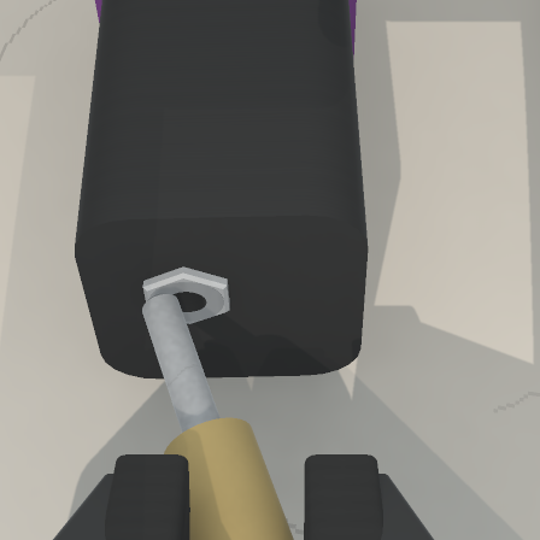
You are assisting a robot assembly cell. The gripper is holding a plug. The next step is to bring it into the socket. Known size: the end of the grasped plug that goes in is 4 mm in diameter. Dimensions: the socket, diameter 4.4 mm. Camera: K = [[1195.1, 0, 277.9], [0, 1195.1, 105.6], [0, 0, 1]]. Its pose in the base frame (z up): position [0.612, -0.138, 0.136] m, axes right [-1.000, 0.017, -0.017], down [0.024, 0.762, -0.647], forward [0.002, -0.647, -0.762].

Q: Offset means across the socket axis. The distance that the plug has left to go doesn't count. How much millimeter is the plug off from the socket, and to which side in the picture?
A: 3.0 mm to the left
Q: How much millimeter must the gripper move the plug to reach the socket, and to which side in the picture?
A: 3.0 mm to the right
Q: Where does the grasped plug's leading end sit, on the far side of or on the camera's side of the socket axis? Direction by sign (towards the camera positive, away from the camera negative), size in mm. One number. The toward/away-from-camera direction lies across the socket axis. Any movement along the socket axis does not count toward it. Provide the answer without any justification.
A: 3.1
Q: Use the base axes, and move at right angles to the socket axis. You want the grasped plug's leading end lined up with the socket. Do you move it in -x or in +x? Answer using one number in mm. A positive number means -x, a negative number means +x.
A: 2.7
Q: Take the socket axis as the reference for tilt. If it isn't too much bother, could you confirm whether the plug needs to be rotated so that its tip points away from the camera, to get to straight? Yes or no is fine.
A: No
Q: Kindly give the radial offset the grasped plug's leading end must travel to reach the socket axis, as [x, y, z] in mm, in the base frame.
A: [-2.7, 0.0, -3.5]
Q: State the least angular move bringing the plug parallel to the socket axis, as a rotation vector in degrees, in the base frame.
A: [-4, 0, -19]
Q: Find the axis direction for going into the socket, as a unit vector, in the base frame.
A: [0.00, -1.00, 0.00]
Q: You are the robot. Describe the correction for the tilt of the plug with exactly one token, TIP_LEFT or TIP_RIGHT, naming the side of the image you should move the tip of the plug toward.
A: TIP_RIGHT
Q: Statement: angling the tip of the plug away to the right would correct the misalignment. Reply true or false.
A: true
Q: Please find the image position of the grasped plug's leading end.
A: (158, 301)
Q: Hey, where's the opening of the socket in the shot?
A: (186, 301)
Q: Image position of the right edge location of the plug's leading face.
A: (171, 299)
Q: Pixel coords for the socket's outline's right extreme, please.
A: (206, 302)
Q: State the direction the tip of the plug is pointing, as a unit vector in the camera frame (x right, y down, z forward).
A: [-0.33, -0.67, 0.66]
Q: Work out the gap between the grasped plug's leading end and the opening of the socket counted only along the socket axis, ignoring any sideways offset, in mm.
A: 2.0
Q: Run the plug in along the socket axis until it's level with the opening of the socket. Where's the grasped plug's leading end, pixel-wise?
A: (159, 285)
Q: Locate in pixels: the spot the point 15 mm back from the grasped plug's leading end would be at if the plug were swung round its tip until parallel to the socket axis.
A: (151, 433)
